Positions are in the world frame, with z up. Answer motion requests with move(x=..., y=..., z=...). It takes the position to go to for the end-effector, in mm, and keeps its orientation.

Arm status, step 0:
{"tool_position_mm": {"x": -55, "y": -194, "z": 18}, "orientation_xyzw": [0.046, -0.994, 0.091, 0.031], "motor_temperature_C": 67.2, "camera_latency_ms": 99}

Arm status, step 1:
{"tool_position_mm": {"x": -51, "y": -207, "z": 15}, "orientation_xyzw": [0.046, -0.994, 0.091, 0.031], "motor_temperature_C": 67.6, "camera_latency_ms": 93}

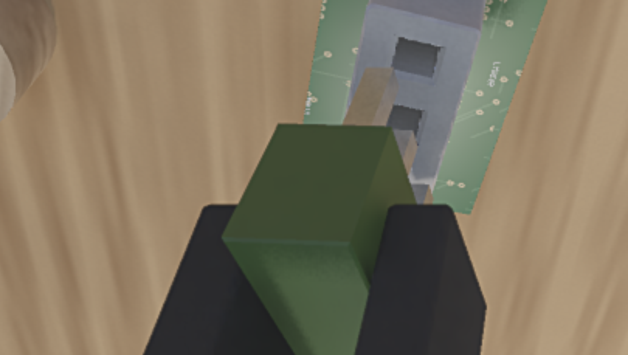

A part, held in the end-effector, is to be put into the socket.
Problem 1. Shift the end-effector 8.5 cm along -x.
move(x=-136, y=-207, z=15)

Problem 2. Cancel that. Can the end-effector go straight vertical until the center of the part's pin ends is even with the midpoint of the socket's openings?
move(x=-51, y=-207, z=12)
